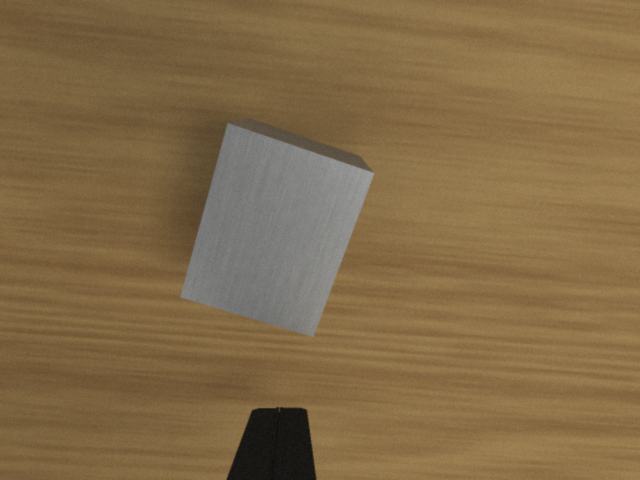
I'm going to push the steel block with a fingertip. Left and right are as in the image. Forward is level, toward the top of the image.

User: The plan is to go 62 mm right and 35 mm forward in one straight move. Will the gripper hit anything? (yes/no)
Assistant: no
